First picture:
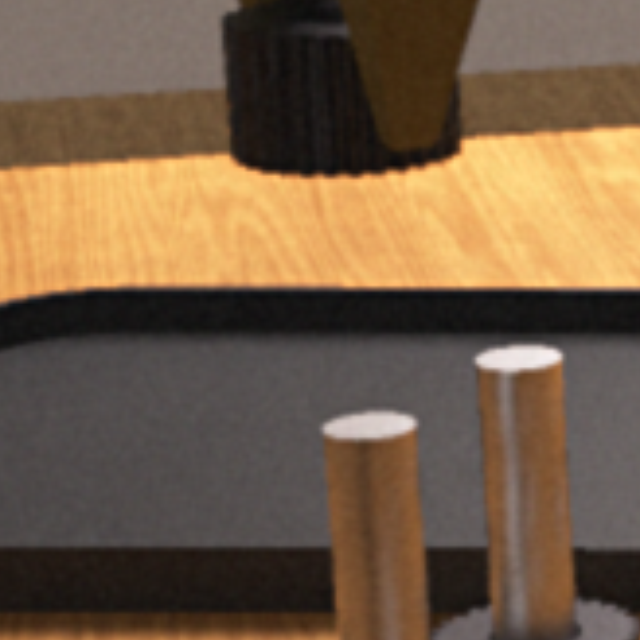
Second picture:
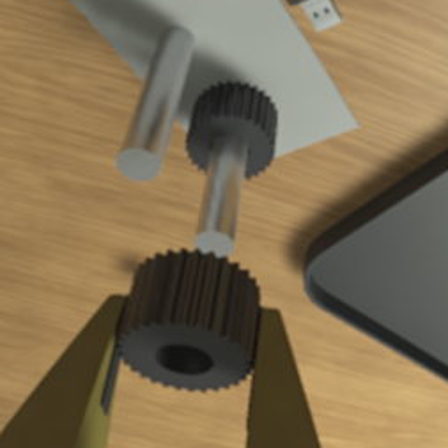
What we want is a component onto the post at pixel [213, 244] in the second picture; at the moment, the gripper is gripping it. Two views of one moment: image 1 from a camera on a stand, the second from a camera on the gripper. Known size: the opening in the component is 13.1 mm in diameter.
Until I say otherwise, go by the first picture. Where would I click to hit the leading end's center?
(348, 153)

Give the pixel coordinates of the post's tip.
(518, 358)

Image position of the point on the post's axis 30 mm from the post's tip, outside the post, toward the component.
(506, 151)

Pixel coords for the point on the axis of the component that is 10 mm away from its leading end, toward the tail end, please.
(343, 80)

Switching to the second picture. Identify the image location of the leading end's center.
(196, 289)

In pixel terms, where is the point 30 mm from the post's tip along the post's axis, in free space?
(199, 332)

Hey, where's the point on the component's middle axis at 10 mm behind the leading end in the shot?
(190, 325)

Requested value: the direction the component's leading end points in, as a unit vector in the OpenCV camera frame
[0.11, -0.84, 0.53]

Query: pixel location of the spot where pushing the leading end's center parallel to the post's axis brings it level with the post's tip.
(214, 190)

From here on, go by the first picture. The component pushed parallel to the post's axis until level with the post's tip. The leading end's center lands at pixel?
(365, 383)

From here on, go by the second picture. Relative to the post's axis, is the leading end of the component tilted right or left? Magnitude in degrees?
1 degree right

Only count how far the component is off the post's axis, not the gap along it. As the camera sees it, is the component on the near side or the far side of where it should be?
the near side
